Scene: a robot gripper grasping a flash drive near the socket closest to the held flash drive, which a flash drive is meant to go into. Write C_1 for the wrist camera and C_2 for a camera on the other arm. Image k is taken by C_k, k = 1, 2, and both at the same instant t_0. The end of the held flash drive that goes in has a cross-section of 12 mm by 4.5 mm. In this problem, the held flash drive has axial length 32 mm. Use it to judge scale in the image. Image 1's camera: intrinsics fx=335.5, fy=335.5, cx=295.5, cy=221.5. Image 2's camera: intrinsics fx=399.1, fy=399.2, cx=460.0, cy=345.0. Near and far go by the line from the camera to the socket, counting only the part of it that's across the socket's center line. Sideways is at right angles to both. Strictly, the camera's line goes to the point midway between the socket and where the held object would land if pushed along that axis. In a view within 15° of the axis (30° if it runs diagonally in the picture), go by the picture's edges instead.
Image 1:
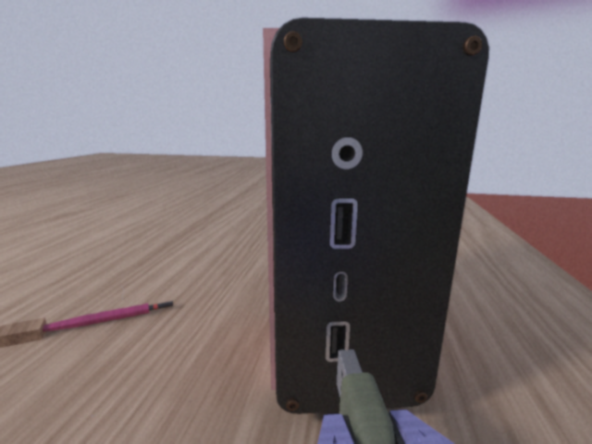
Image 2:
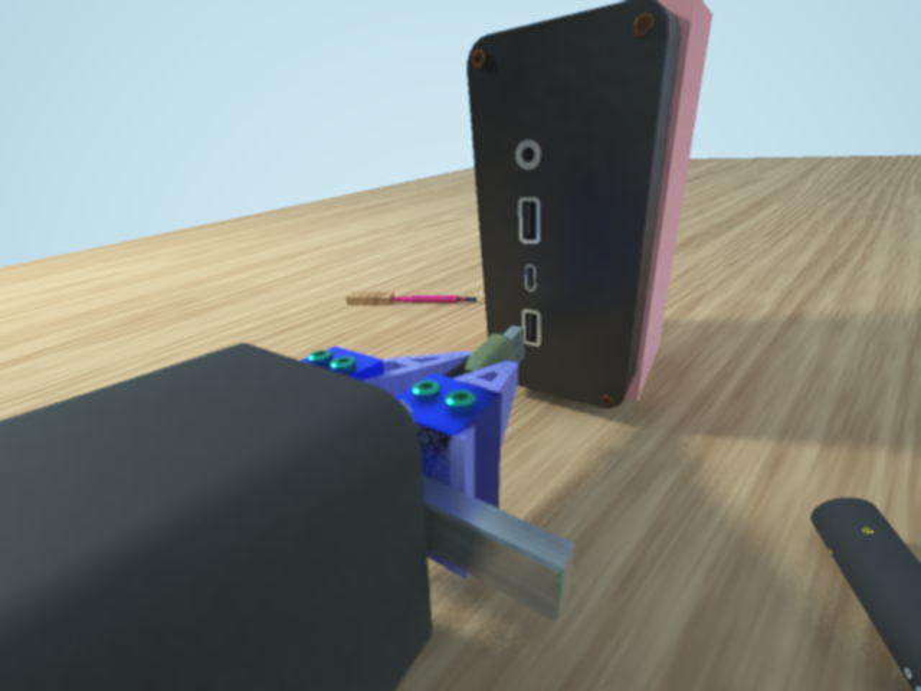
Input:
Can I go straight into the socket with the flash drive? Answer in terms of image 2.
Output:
Yes. It's lined up and straight, so slide it straight in.
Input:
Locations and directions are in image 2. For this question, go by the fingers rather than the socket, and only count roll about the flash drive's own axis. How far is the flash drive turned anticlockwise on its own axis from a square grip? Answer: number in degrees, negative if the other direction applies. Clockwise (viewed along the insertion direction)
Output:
0
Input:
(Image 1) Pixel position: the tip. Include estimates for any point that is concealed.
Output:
(345, 366)
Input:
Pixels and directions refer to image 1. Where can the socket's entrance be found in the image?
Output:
(337, 342)
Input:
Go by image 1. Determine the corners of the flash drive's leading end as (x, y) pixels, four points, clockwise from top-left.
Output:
(338, 349), (354, 349), (351, 383), (336, 384)
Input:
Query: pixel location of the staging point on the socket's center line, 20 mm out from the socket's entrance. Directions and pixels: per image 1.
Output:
(352, 390)
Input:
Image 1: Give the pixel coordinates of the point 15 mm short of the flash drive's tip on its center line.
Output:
(358, 410)
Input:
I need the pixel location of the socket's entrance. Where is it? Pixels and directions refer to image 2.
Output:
(531, 327)
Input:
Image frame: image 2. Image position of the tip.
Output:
(518, 341)
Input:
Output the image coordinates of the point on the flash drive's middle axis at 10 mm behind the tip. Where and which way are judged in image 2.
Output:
(505, 354)
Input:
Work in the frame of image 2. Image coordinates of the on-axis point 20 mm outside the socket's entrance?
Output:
(507, 353)
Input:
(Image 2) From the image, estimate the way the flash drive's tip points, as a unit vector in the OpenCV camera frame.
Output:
[0.54, -0.46, 0.71]
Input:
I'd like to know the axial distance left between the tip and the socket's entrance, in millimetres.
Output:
11 mm
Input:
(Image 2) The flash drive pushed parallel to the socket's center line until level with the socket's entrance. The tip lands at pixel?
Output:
(531, 327)
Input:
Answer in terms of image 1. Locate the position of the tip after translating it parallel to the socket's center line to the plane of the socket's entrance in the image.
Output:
(337, 342)
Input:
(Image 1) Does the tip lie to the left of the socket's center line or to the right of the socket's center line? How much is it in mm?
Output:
0 mm
